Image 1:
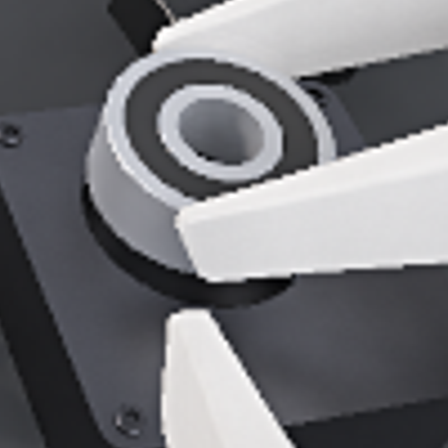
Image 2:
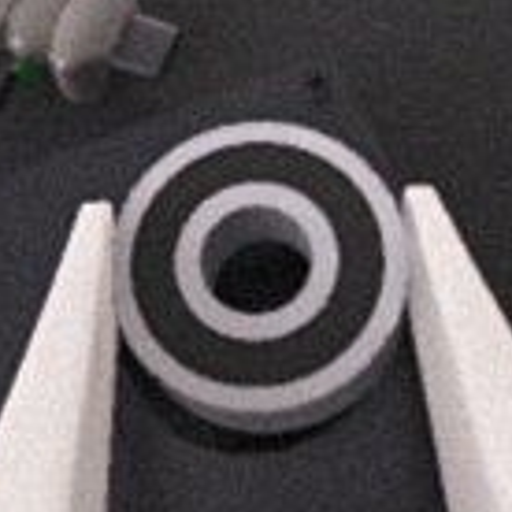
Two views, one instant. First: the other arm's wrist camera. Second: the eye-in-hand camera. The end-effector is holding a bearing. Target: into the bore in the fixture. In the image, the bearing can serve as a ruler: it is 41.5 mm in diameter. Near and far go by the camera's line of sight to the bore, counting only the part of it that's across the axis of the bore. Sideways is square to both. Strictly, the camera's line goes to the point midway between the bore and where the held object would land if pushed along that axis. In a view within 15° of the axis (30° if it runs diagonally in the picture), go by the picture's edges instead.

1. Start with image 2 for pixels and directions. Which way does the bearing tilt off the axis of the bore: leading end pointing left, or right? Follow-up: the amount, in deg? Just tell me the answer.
right, 2°
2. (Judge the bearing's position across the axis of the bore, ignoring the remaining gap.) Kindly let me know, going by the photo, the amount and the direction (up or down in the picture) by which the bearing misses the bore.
Up, 1.2 mm
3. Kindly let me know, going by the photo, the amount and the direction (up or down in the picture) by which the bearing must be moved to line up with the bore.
Down, 1.2 mm
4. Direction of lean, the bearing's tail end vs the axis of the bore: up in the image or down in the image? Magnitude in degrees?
up, 1°
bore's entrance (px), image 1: (196, 212)
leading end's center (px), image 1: (196, 184)
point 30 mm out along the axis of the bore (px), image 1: (248, 102)
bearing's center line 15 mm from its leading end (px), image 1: (220, 132)
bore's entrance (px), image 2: (249, 305)
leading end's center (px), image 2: (266, 289)
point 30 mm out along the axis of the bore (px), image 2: (233, 247)
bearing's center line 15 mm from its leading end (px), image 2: (256, 259)
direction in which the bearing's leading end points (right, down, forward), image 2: [0.13, 0.42, 0.90]
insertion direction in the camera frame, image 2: [0.09, 0.41, 0.91]
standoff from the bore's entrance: 4.5 mm
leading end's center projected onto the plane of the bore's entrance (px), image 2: (267, 297)
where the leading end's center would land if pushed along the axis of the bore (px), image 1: (189, 199)
